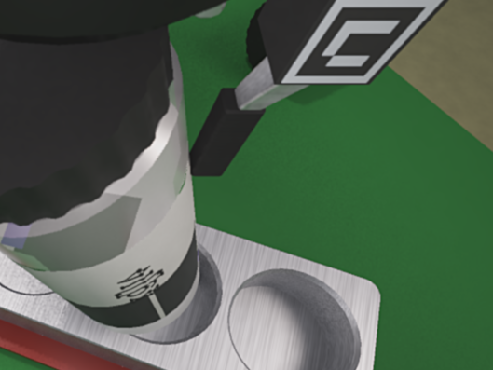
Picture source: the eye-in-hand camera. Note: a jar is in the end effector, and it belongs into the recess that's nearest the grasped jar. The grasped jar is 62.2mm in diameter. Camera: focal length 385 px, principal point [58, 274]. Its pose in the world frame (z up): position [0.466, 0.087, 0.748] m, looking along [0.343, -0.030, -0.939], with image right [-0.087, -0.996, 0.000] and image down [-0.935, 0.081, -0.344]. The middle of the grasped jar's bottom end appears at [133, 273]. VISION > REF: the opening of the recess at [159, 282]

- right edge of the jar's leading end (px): [194, 266]
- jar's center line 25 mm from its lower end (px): [123, 256]
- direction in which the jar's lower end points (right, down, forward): [0.35, 0.31, 0.88]
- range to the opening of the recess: 21.5 cm
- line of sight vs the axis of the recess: 23.8°
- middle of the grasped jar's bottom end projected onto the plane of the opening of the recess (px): [128, 283]
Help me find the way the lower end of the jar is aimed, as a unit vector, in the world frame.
[-0.02, -0.35, -0.94]
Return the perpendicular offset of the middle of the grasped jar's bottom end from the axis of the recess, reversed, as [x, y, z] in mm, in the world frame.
[-0.6, -16.9, 0.0]
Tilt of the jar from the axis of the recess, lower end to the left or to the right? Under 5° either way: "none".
right
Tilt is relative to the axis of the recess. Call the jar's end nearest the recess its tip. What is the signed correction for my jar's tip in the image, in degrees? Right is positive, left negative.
-20.6°
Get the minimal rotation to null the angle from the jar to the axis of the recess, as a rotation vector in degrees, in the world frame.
[21, -1, 0]
